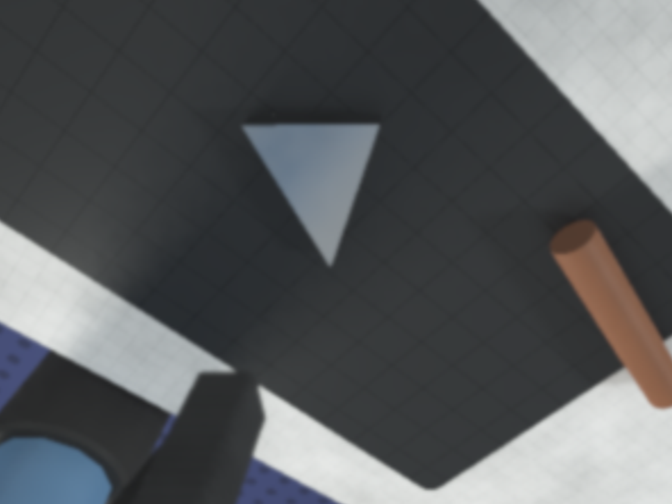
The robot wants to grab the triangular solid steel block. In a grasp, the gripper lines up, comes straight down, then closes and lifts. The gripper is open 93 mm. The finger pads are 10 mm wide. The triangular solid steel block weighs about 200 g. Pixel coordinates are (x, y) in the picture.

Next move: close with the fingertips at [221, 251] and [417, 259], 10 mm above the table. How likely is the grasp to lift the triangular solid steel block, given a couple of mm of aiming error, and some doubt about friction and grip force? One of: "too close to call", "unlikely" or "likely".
too close to call
